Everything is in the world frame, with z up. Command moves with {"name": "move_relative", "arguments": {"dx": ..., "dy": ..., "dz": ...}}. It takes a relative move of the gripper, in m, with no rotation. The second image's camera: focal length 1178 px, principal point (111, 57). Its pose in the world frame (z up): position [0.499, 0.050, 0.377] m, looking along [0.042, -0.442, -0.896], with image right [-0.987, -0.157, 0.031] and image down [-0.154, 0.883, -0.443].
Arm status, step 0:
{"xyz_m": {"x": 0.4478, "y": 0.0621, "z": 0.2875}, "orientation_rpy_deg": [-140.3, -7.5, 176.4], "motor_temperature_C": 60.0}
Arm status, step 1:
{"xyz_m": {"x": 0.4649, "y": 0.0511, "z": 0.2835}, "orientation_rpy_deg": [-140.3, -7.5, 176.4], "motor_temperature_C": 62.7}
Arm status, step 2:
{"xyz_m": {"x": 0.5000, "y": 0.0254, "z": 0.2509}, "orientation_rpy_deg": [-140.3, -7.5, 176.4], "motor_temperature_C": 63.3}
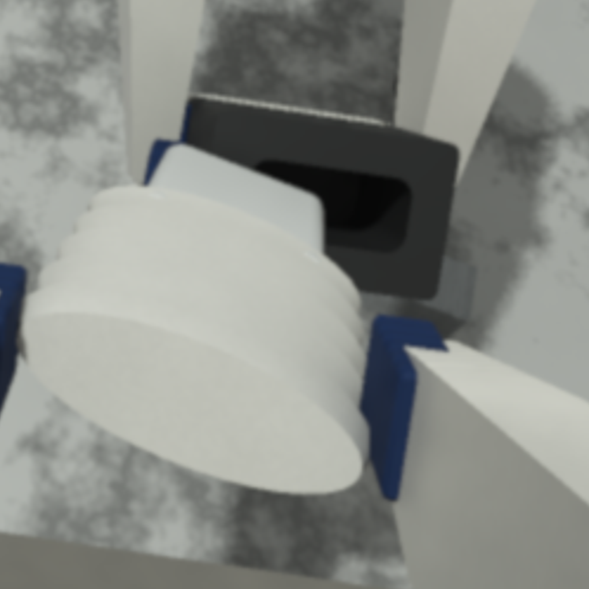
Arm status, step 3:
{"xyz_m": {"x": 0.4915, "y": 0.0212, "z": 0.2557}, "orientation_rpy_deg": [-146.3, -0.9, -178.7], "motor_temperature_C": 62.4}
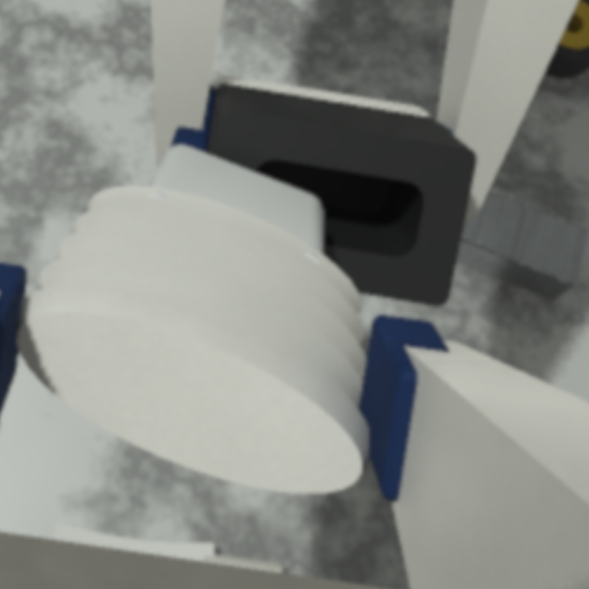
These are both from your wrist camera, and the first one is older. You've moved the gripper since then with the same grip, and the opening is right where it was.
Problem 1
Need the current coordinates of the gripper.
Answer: {"x": 0.4915, "y": 0.0212, "z": 0.2557}

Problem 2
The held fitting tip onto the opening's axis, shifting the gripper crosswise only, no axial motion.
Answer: {"name": "move_relative", "arguments": {"dx": -0.0156, "dy": -0.0005, "dz": 0.0003}}

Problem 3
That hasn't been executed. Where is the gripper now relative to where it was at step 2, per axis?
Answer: {"x": -0.0085, "y": -0.0042, "z": 0.0048}

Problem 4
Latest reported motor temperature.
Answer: 62.4 C
